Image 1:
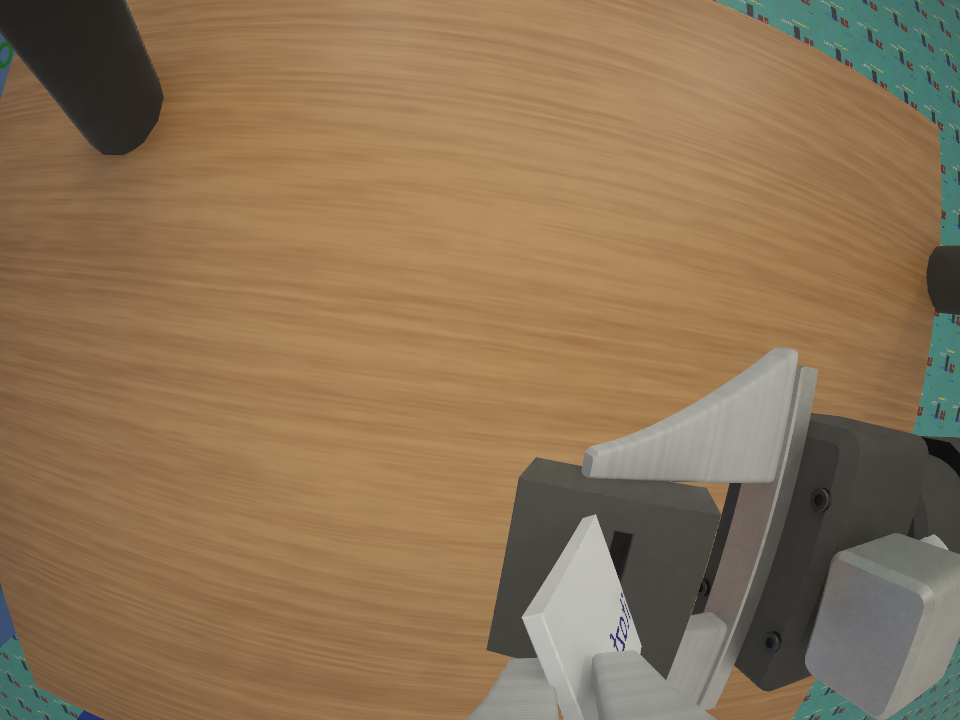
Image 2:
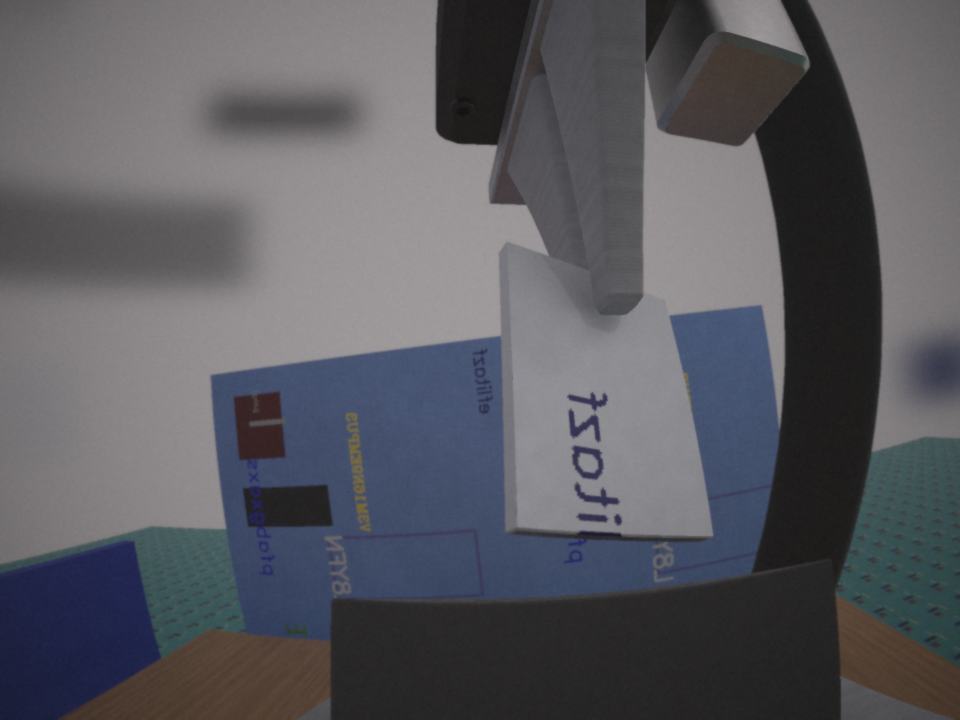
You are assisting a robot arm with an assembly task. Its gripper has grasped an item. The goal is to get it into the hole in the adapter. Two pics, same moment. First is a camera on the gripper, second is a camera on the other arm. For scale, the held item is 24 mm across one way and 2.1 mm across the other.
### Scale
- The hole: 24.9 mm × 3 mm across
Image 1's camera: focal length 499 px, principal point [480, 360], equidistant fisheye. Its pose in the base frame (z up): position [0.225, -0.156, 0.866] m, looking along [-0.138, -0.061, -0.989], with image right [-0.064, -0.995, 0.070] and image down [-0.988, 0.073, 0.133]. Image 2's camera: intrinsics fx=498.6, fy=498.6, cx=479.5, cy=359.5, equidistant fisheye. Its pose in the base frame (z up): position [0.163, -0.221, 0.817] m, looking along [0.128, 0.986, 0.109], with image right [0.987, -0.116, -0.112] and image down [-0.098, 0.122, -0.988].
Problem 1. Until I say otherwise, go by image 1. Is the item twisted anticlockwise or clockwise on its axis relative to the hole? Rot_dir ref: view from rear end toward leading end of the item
Anticlockwise
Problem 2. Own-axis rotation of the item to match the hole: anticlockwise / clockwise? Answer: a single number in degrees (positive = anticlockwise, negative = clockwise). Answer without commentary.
-31
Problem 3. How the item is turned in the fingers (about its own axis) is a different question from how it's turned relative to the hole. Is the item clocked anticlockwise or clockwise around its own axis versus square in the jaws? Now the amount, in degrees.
Anticlockwise, 18°
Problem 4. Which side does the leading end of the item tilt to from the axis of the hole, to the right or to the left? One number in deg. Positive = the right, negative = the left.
5
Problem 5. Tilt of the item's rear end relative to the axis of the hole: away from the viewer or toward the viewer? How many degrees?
Toward, 1°
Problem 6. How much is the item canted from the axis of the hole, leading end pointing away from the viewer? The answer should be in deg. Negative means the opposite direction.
1
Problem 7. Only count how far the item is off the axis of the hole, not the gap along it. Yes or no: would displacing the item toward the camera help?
No
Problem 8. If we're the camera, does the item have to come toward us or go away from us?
away from us
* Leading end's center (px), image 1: [613, 584]
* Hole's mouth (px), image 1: [606, 599]
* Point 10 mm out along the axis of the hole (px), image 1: [602, 630]
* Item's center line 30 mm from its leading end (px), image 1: [575, 702]
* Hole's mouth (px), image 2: [567, 596]
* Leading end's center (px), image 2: [623, 538]
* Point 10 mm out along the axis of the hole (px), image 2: [562, 493]
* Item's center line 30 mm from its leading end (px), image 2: [590, 288]
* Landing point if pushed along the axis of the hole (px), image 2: [627, 591]
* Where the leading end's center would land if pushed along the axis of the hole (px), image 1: [615, 571]
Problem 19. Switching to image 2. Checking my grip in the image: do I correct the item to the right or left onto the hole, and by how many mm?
Left, 6 mm
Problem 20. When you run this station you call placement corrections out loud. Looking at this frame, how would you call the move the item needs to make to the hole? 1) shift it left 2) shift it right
1
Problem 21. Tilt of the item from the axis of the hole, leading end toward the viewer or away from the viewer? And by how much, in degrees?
Toward, 5°
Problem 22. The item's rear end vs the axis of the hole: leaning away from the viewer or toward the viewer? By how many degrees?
Away, 5°
